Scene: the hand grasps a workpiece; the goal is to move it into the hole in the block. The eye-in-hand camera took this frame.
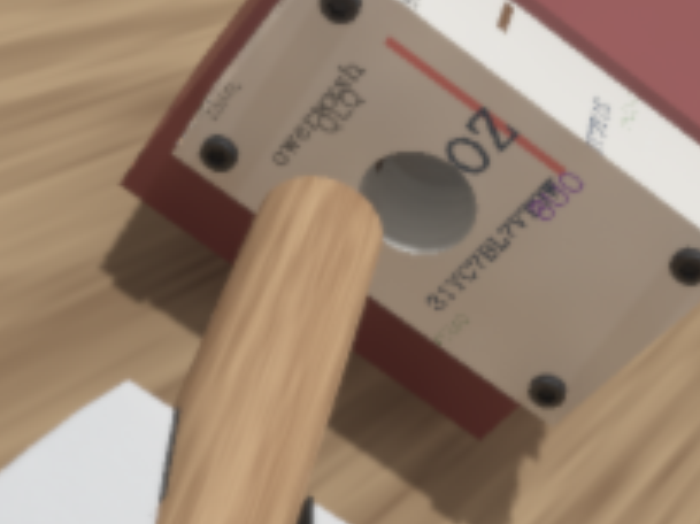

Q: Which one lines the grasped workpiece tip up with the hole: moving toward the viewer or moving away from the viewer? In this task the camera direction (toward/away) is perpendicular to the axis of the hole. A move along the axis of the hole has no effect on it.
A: Away
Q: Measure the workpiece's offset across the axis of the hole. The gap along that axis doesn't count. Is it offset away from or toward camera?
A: Toward
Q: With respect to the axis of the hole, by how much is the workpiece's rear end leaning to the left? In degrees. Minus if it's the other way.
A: -2.0
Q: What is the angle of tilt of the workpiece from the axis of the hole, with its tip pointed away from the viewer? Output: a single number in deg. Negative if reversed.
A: -0.7
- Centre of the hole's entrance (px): (416, 203)
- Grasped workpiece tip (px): (319, 230)
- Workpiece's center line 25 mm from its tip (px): (276, 345)
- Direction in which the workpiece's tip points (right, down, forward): [0.20, -0.55, 0.81]
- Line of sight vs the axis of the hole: 34.3°
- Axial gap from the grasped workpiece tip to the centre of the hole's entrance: 20 mm
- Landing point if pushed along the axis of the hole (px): (351, 157)
